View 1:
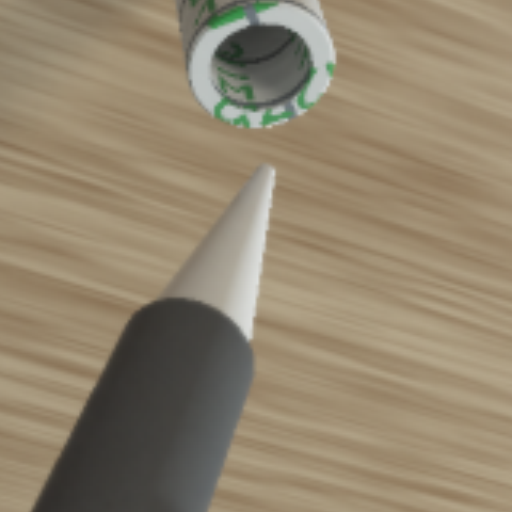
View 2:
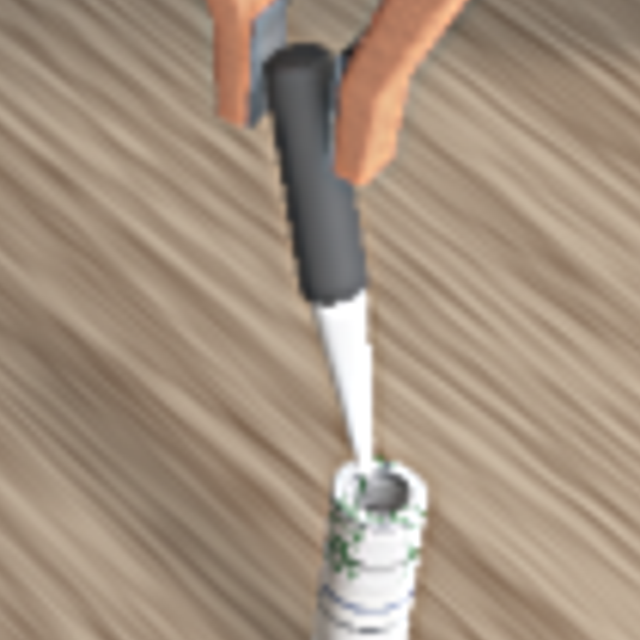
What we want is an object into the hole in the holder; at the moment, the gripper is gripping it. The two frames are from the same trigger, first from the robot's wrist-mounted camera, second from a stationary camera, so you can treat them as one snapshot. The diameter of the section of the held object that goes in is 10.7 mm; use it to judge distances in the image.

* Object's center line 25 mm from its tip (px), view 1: (217, 285)
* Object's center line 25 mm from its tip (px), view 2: (345, 350)
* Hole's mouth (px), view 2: (378, 490)
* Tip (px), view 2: (365, 472)
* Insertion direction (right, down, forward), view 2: [0.00, 0.79, 0.62]
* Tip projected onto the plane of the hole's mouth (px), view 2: (359, 514)
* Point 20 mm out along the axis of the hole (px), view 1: (285, 167)
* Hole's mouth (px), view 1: (261, 68)

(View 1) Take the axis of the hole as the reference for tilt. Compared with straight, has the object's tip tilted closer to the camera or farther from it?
Farther from the camera.

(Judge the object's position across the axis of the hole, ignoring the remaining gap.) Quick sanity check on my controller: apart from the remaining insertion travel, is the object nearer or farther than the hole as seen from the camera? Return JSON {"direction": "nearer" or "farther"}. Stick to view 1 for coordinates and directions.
{"direction": "farther"}

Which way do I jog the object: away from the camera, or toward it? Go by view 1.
toward

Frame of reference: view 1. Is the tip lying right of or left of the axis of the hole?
Left

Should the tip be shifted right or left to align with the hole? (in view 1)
Right
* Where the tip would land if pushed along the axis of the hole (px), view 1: (254, 120)
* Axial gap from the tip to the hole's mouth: 10.6 mm
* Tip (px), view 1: (265, 171)
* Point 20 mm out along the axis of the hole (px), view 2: (389, 411)

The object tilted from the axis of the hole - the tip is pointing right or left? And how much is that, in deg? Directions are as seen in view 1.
16° right

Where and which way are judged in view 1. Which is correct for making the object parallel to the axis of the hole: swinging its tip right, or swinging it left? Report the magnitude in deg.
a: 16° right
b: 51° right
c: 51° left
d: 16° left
d

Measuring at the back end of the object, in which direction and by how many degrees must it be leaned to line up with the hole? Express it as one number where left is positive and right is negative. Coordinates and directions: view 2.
-15°

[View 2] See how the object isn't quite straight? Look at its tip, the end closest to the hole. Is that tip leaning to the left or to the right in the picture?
Right
